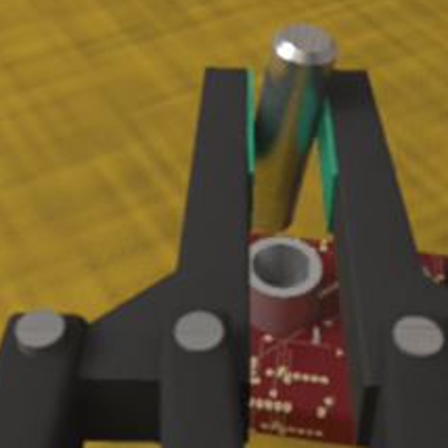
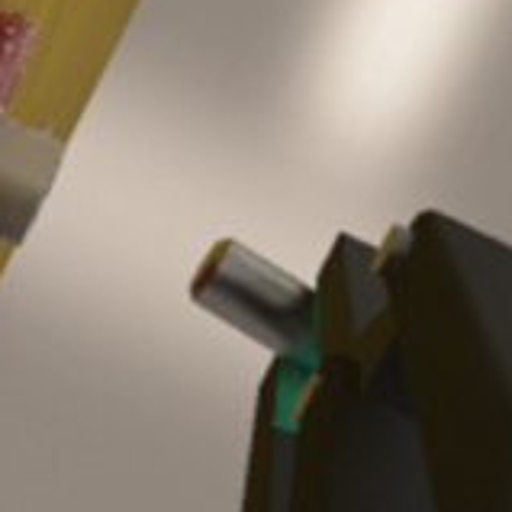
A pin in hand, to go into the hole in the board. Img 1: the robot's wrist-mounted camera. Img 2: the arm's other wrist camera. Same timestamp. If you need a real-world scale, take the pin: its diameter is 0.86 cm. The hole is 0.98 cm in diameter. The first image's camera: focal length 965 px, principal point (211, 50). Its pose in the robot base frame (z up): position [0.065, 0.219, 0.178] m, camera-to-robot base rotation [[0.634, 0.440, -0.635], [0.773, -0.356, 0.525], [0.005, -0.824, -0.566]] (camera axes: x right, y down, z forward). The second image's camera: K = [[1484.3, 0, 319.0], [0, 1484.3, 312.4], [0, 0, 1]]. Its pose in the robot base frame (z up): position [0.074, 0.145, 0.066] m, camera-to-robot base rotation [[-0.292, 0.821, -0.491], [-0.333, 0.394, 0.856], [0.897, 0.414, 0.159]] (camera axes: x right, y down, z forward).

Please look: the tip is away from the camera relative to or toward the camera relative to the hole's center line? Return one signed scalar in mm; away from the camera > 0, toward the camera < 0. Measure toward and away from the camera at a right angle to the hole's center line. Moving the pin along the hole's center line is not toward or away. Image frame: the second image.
-9.5
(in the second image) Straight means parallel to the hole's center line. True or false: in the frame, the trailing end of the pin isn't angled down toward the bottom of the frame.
False
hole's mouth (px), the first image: (281, 265)
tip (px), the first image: (263, 217)
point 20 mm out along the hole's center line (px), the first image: (287, 174)
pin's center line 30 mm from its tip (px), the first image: (303, 51)
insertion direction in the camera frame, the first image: [0.00, 0.82, 0.57]
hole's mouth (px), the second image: (44, 197)
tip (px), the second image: (203, 264)
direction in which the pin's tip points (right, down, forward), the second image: [-0.83, -0.52, -0.19]
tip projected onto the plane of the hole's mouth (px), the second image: (43, 190)
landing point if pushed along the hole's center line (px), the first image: (259, 306)
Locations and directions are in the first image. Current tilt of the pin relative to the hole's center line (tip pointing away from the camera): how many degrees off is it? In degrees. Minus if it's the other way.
0
